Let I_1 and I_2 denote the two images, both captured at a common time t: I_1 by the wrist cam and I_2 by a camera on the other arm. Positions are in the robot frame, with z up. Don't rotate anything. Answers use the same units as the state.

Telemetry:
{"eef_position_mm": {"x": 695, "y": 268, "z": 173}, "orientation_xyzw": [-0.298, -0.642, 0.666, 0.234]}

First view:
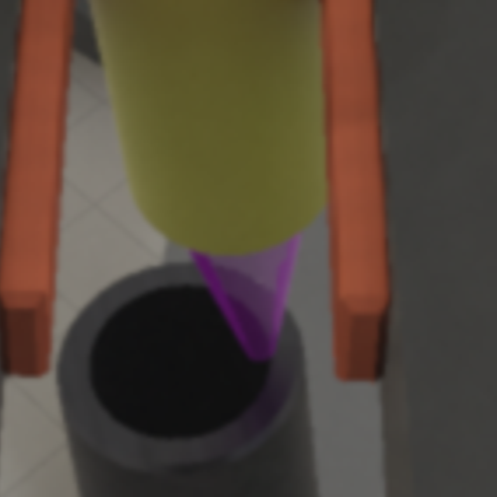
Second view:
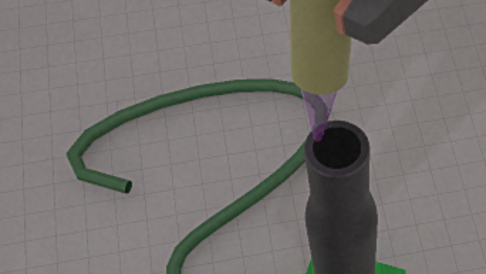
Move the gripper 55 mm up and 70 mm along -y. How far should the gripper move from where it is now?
{"x": 0, "y": -70, "z": 55}
